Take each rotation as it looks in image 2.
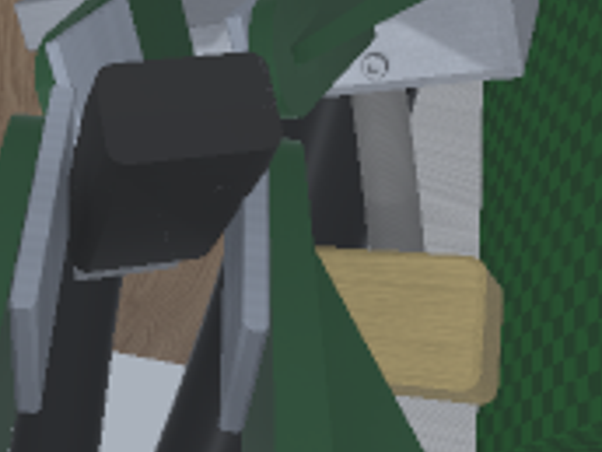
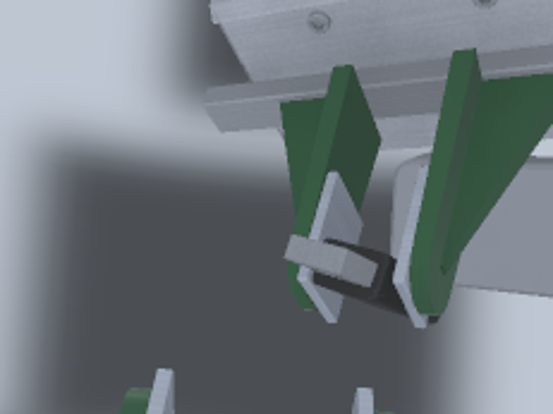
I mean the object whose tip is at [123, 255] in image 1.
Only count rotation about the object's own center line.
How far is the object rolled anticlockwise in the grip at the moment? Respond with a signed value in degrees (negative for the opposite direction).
-14.7

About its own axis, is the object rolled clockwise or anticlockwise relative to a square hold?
clockwise

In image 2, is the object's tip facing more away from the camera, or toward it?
toward
